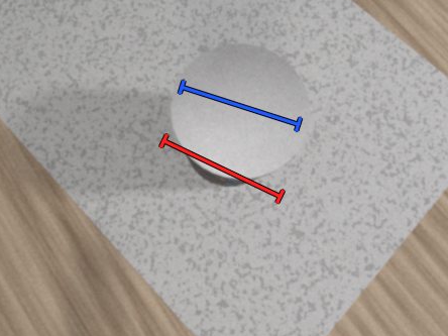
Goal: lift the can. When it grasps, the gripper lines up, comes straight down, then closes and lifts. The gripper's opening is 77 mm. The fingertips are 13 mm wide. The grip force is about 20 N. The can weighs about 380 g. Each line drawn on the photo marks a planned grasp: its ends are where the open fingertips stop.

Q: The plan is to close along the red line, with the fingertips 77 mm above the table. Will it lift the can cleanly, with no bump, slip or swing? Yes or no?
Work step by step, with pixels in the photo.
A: Open fingertips: (163, 140) and (280, 196)
Way in: clear.
The fingers overlap it by 33 mm from their tips.
They meet a corner or a slope.
That's too steep for friction to hold.
Answer: No
